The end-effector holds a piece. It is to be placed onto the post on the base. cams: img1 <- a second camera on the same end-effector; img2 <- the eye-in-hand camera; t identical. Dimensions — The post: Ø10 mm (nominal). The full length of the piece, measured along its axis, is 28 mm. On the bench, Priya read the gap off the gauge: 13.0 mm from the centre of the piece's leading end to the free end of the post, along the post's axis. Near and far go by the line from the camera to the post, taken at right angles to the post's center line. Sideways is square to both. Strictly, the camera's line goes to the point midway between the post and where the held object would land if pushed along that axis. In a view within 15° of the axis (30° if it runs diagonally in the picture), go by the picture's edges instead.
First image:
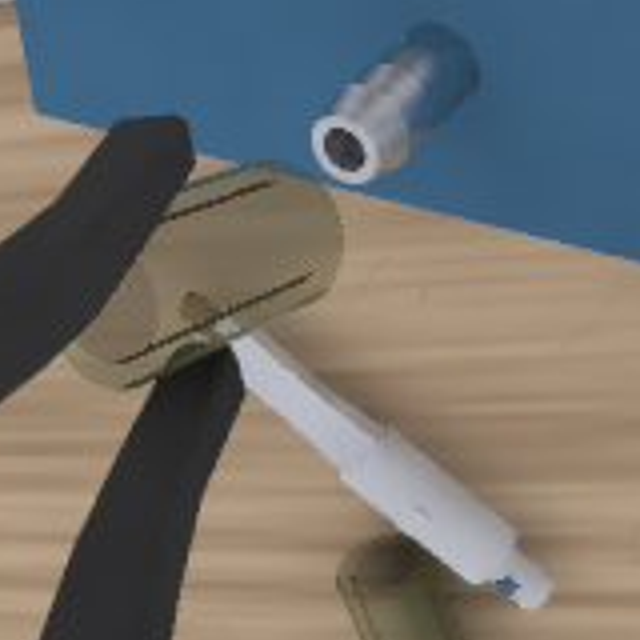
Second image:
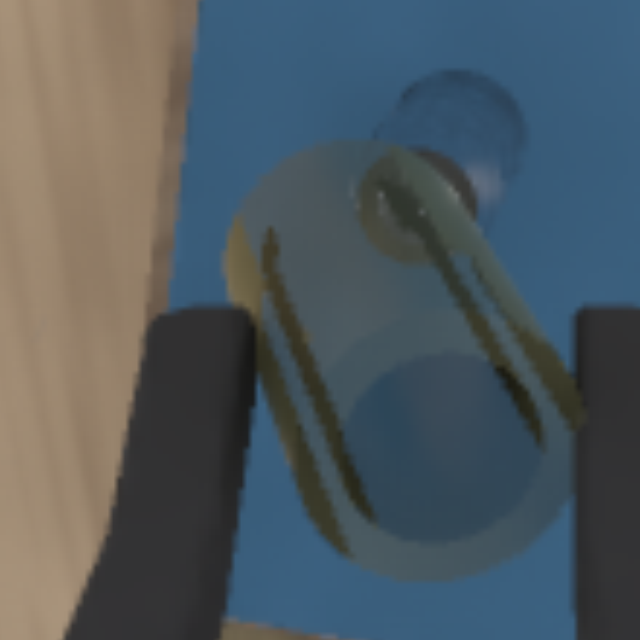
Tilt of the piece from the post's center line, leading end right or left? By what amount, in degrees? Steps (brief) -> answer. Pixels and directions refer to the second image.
Leading end at [347, 256]
20 mm back along its center line: [411, 387]
If it were straight, that would be at [282, 359]
The difference has a component of 125.4 px right
At about 19.08 px/mm, that's 125.4 / 19.08 = 6.6 mm
Its back end leans asin(6.6 / 20) = 19° that way, so its leading end points left
Answer: left, 19°
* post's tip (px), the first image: [344, 150]
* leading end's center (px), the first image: [277, 234]
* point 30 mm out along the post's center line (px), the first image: [171, 310]
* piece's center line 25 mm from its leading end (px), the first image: [127, 295]
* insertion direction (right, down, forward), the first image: [0.37, -0.52, 0.77]
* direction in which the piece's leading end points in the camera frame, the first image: [0.30, -0.22, 0.93]
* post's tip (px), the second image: [416, 206]
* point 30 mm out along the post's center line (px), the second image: [334, 347]
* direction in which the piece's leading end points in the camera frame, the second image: [-0.25, -0.37, 0.89]
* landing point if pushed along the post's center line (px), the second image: [382, 202]
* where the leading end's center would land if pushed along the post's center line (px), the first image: [346, 169]

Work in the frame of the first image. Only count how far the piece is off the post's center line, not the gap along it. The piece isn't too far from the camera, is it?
Yes, it is.

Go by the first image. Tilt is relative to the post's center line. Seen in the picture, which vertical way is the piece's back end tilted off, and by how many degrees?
Up, 12°
